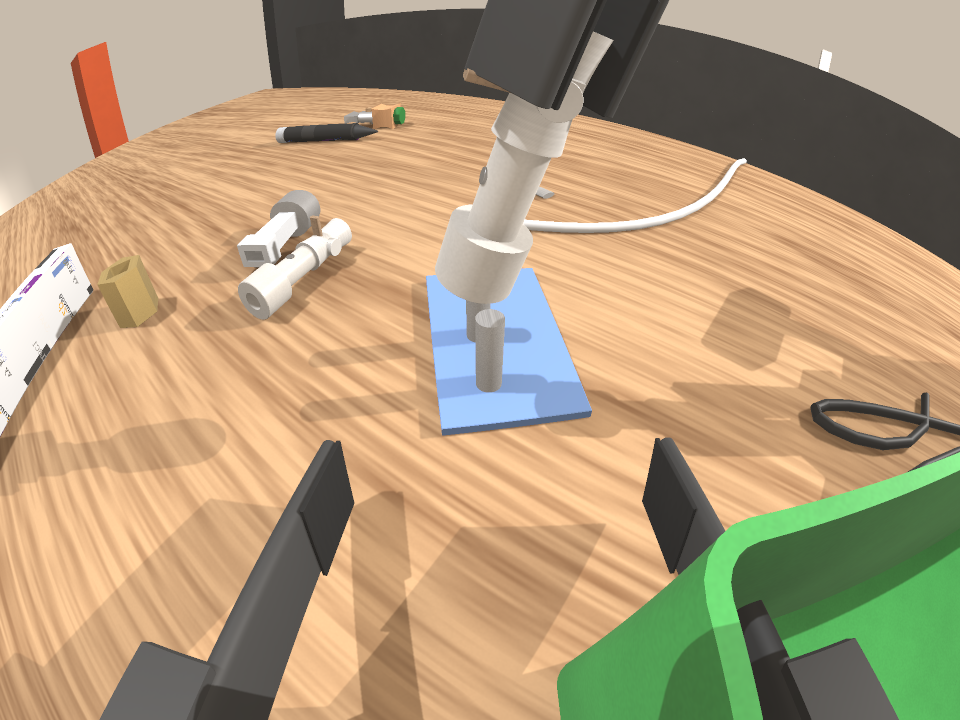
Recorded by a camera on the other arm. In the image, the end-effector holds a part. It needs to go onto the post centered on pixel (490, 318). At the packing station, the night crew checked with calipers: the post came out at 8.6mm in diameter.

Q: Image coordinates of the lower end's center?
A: (473, 277)

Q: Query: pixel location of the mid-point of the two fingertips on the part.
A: (542, 91)

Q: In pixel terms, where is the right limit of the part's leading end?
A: (511, 287)

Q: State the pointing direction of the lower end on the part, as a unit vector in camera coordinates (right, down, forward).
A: [-0.31, 0.65, 0.70]

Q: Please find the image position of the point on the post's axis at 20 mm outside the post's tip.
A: (491, 258)

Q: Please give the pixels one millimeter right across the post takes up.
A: 3.5

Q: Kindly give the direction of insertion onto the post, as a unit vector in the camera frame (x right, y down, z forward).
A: [-0.02, 0.72, 0.70]

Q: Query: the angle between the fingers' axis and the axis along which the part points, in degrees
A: 0

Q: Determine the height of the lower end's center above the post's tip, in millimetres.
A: 19.5

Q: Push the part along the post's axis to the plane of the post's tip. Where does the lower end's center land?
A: (473, 336)

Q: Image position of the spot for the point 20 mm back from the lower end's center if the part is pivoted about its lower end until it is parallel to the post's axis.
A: (473, 203)

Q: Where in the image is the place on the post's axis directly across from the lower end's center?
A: (491, 260)

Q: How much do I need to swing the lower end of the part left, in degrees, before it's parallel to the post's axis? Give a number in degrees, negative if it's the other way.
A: -17

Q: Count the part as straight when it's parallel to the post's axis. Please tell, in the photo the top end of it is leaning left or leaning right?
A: right

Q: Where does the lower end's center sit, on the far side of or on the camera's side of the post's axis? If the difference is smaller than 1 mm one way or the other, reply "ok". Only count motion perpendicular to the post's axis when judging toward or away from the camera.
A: camera's side

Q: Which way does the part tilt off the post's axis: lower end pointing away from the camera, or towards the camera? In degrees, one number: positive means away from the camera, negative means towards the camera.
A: 3

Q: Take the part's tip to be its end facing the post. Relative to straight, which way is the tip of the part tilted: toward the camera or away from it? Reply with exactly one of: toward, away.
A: away
